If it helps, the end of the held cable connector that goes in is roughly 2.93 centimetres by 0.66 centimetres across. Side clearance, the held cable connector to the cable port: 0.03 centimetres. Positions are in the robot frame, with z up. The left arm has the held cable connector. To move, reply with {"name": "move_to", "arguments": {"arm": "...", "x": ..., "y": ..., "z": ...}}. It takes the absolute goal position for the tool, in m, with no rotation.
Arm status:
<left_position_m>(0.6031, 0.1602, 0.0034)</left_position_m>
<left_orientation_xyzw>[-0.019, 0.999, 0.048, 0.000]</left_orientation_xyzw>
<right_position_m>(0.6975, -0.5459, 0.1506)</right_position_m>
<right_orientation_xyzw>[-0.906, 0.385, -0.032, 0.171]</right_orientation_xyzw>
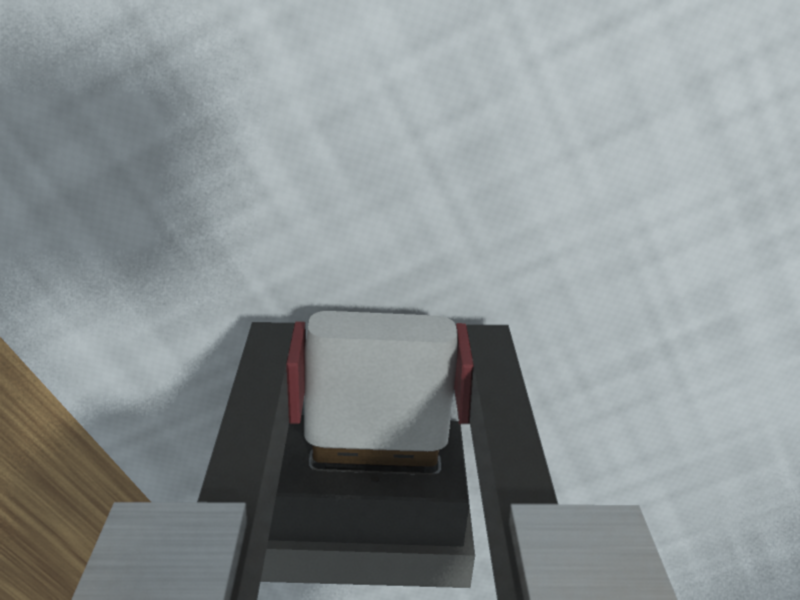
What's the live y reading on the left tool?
0.1602 m
